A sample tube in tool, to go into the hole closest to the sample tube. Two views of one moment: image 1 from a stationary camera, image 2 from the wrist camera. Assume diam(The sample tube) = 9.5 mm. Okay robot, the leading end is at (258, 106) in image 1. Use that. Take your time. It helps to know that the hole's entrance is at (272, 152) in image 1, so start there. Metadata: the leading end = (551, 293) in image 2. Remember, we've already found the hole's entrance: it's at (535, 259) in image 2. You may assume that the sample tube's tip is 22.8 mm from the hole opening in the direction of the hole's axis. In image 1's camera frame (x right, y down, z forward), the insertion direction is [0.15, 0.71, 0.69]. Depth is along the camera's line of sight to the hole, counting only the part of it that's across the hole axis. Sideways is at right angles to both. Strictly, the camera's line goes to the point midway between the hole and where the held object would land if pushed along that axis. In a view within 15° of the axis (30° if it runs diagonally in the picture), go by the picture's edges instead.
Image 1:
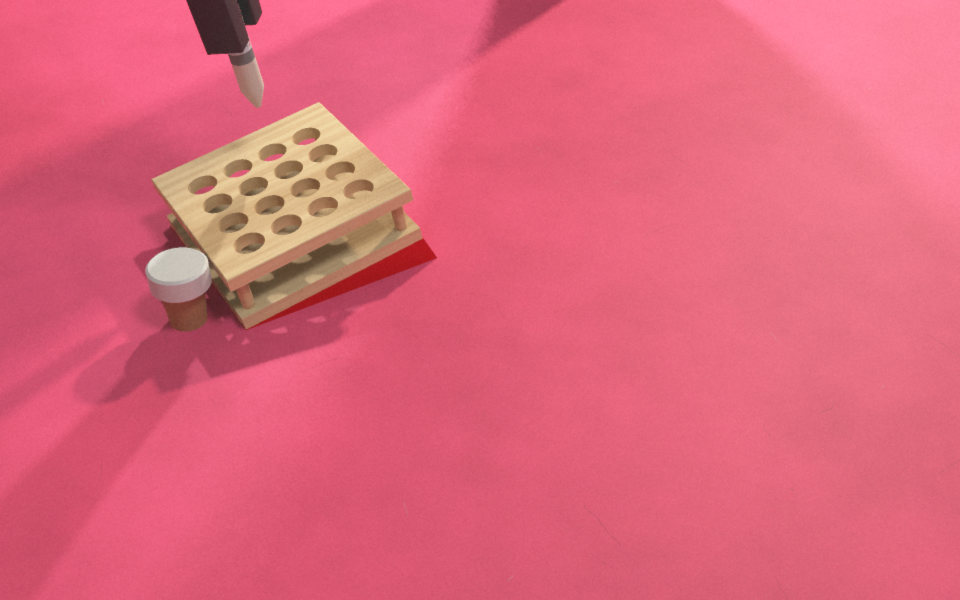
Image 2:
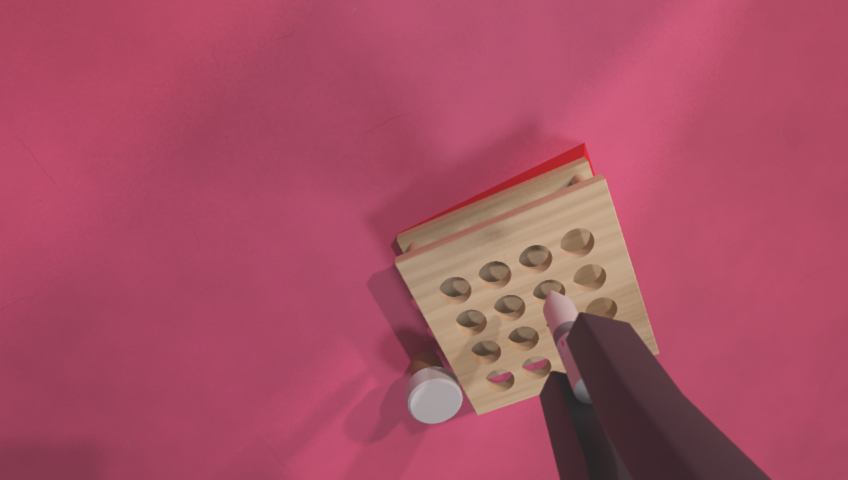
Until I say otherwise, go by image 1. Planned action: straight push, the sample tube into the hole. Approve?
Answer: Yes. It's lined up and straight, so push it straight in.
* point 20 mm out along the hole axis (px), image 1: (258, 111)
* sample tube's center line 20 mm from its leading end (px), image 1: (244, 63)
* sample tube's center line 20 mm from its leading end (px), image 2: (568, 331)
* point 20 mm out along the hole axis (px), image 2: (548, 288)
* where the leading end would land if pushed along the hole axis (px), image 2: (536, 260)
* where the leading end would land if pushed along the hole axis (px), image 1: (273, 152)
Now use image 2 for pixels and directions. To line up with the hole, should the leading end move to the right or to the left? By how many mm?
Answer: left, 0.4 mm
